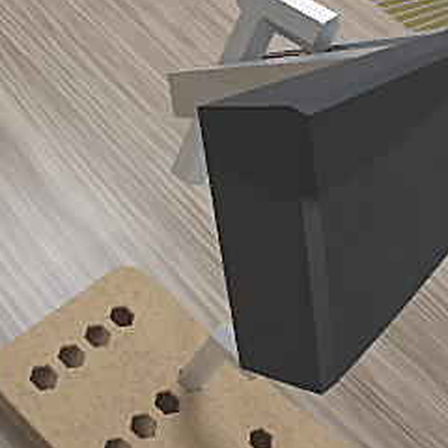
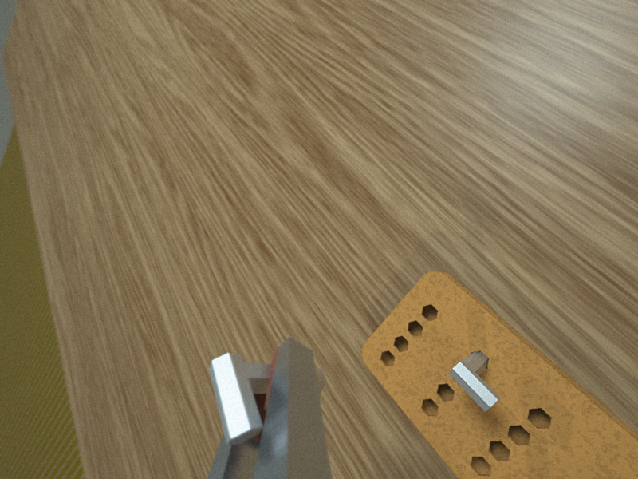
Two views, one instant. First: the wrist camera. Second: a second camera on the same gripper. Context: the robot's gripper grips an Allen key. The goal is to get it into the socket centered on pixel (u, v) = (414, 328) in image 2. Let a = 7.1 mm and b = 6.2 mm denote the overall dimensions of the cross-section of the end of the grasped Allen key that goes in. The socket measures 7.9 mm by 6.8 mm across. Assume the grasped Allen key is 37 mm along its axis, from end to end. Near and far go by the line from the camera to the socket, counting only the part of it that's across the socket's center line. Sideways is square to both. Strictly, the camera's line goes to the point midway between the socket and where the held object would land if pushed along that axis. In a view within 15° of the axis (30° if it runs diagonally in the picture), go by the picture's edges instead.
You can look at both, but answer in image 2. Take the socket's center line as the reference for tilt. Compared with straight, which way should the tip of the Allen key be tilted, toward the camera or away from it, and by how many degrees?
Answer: Toward the camera, 9°
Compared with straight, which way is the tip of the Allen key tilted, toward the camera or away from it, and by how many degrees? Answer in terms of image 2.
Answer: Away from the camera, 9°
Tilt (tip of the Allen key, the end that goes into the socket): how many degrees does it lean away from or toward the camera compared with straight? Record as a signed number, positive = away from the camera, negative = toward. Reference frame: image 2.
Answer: 9°
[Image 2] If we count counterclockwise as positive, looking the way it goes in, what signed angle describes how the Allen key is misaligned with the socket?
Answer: -8°
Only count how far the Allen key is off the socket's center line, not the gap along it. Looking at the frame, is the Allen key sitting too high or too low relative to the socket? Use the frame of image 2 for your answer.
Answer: Too low
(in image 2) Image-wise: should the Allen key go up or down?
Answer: Up
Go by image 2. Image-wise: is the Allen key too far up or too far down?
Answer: Too far down
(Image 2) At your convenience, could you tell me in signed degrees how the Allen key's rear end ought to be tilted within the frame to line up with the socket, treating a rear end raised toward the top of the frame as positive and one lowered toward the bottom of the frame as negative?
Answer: -12°
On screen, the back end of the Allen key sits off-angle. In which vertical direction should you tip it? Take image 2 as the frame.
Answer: Down
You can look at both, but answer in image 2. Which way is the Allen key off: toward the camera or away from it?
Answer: Away from the camera, 3 mm.
